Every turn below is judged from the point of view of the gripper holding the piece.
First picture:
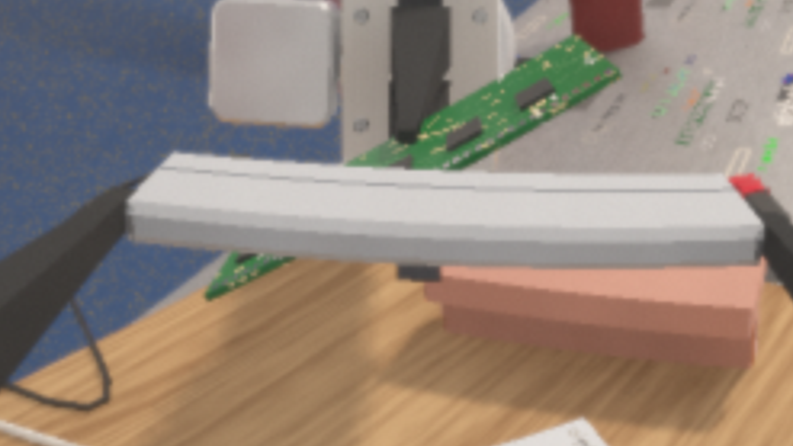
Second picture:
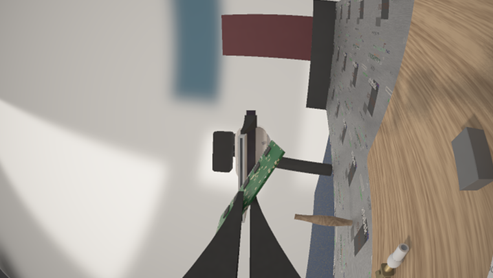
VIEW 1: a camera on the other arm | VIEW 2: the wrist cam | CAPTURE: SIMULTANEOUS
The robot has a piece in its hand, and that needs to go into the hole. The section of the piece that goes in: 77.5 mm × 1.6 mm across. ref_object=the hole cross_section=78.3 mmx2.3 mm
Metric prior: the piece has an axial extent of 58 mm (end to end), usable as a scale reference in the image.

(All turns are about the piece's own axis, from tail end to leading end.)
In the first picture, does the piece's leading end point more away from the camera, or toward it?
Toward
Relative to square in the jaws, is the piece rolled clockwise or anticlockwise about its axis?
Clockwise
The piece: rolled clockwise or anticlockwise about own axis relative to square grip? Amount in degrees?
30° clockwise
